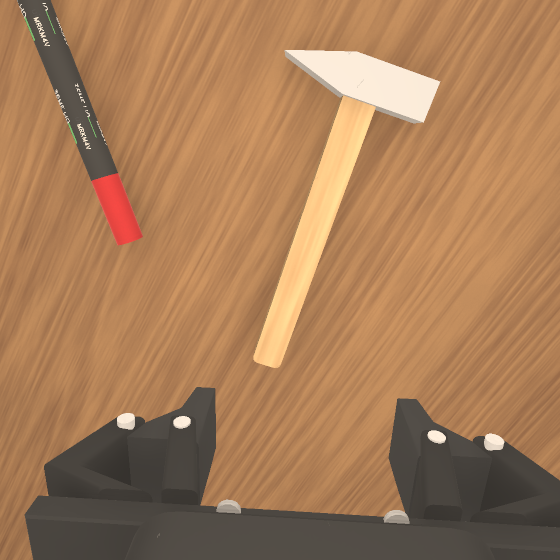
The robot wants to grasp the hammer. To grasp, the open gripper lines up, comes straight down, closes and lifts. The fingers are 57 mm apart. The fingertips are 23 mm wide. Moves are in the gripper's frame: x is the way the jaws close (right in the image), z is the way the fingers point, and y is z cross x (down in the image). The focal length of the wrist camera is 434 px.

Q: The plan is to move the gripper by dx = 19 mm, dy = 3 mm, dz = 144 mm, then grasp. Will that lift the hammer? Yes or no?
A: No

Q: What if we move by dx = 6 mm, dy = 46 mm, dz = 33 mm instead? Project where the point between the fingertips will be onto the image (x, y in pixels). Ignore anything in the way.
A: (311, 468)

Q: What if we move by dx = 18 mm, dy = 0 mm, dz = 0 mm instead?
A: (359, 427)
